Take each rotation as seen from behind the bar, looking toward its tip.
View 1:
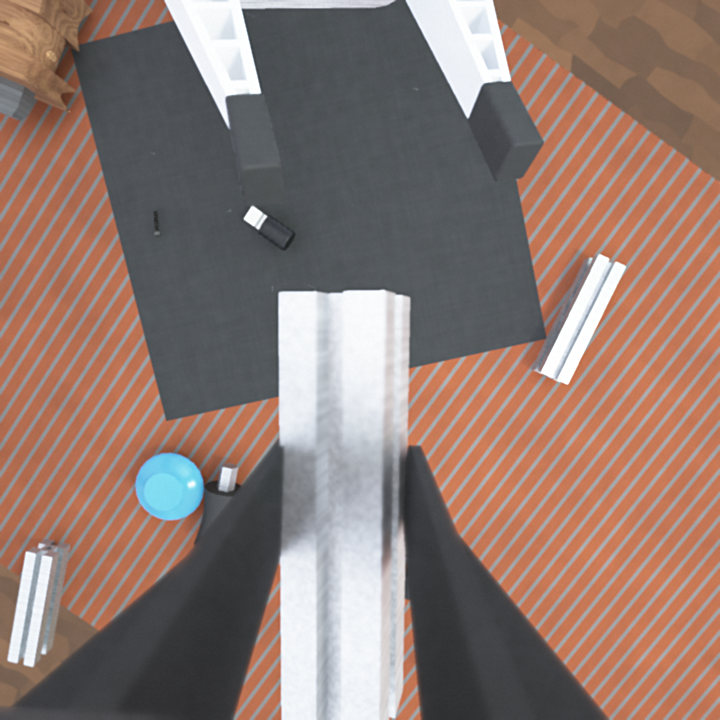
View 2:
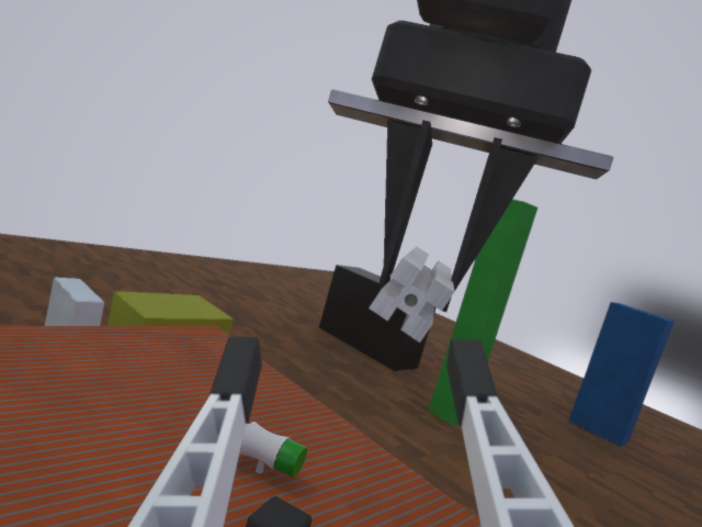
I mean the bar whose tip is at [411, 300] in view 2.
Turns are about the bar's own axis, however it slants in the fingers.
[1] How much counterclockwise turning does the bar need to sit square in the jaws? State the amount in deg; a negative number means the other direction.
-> -17.2

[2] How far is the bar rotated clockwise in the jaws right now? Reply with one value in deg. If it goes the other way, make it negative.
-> -17.2
